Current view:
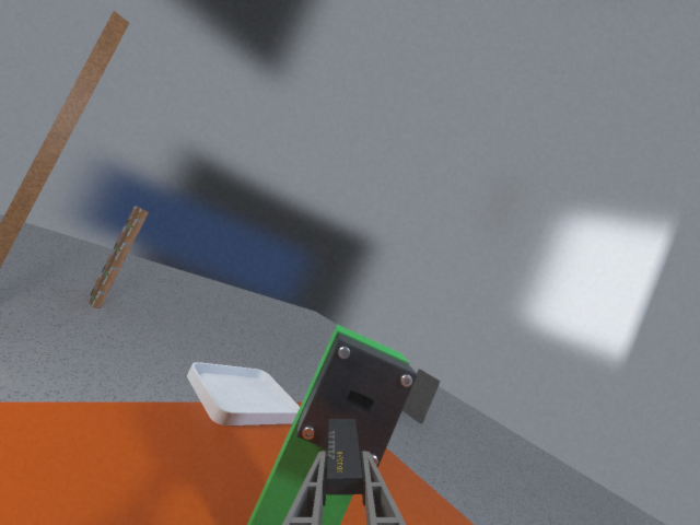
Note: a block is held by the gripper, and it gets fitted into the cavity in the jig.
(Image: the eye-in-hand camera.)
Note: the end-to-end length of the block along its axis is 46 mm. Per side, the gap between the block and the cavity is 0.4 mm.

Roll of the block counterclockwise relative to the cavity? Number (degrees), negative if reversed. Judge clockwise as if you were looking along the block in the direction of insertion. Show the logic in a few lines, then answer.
Across its tip, its midline runs from (328, 425) to (355, 424)
Matched to the cavity, that would run from (330, 419) to (354, 430)
So it's rolled about 24° counterclockwise
Answer: 24
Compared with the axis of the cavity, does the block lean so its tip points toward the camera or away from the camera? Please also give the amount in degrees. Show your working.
Tip at (342, 425)
30 mm back along its center line: (343, 460)
If it were straight, that would be at (344, 456)
The difference has a component of 3.0 px away from the camera
At about 2.29 px/mm, that's 3.0 / 2.29 = 1.3 mm
Its rear end leans asin(1.3 / 30) = 2° that way, so its tip points toward the camera
Answer: Toward, 2 deg
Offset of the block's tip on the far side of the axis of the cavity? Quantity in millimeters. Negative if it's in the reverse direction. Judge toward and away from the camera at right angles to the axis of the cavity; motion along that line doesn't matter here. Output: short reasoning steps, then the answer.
Tip at (342, 425), cavity at (360, 401)
Gap along the axis ≈ 11.1 mm
Pushed straight in, it lands at (341, 415)
Its miss has a component of 11.4 px away from the camera
Scale that way ≈ 1.75 px/mm
Offset = 11.4 / 1.75 = 6.5 mm
Answer: 6.5
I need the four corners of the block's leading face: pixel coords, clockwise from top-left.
(328, 418), (355, 418), (355, 431), (328, 431)
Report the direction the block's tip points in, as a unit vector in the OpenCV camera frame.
[-0.03, 0.00, 1.00]
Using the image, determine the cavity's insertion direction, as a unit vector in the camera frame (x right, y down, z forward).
[-0.04, 0.05, 1.00]
